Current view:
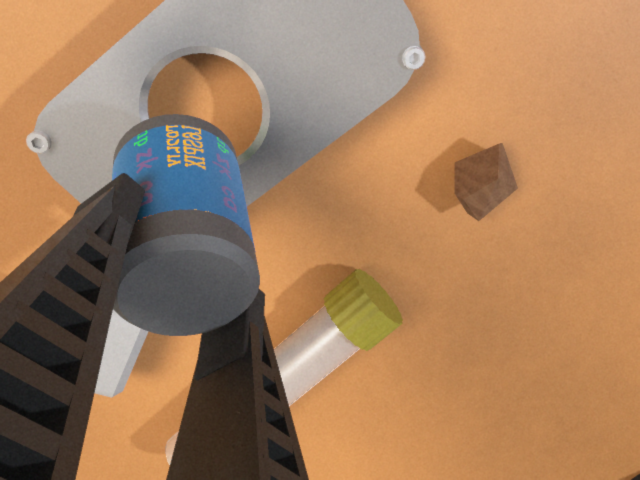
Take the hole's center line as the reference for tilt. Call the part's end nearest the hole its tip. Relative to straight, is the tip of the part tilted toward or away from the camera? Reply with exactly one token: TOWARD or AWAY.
TOWARD
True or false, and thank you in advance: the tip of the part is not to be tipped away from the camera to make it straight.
False
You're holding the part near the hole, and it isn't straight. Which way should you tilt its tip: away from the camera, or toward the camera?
away
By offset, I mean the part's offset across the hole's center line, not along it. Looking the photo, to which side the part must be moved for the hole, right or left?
Right
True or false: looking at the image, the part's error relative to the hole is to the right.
False
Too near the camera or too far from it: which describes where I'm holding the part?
Too far from it.
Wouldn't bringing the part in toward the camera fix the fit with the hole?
Yes
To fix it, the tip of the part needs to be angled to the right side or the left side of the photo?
It needs to be angled to the right side.
